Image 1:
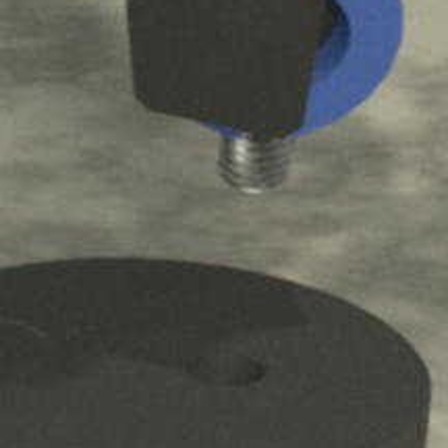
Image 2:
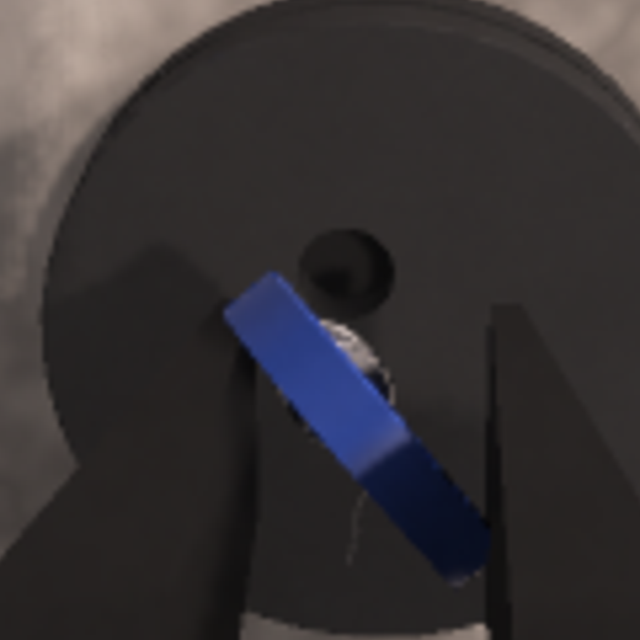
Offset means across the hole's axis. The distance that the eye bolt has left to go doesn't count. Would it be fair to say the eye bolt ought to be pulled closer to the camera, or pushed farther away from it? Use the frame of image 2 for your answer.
pushed

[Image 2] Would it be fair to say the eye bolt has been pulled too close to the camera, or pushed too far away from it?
pulled

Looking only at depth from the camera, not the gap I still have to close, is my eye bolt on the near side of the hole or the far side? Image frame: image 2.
It's on the near side.

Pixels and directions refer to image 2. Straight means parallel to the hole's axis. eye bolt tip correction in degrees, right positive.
12

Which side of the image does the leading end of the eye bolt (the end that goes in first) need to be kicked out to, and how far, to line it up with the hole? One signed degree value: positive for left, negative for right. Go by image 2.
-12°

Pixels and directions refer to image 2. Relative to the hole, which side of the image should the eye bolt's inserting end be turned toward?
Right

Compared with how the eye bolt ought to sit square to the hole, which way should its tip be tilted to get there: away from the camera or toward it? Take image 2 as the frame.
Toward it

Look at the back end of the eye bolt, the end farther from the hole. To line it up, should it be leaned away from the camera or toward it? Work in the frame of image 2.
Away

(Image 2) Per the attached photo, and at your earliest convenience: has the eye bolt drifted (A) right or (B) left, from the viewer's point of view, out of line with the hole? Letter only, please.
B

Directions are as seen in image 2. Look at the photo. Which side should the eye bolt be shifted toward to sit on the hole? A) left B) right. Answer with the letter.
B
